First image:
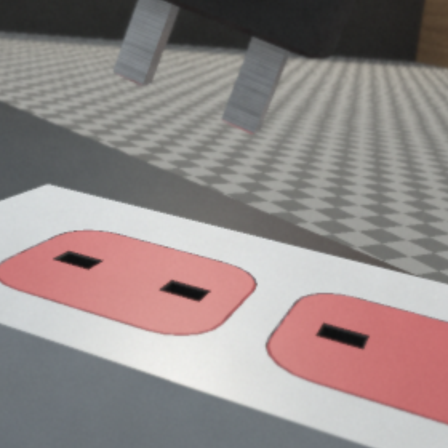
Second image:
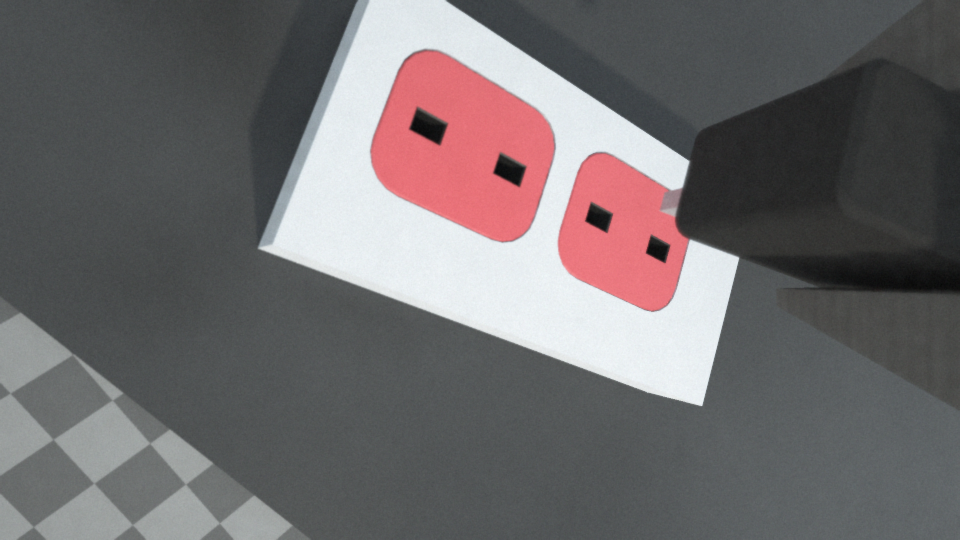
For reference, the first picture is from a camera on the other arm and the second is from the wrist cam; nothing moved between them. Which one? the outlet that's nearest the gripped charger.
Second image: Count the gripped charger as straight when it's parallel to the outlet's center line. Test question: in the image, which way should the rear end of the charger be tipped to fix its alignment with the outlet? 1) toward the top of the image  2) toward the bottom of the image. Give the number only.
2
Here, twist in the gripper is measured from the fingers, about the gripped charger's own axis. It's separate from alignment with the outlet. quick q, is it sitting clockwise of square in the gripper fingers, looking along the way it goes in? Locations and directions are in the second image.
yes
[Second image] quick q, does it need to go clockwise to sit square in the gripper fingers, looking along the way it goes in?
no
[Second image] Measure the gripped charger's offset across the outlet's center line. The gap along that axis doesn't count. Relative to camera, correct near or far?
Far
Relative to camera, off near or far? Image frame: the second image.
Near
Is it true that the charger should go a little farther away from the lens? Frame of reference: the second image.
Yes
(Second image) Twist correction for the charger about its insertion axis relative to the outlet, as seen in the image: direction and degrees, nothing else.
clockwise 3°
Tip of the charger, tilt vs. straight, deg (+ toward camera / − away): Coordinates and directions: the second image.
-13°
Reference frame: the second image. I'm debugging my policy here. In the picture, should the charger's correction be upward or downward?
Downward
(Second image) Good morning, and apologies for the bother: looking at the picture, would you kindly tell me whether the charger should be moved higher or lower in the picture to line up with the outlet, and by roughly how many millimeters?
Lower, by 1 mm
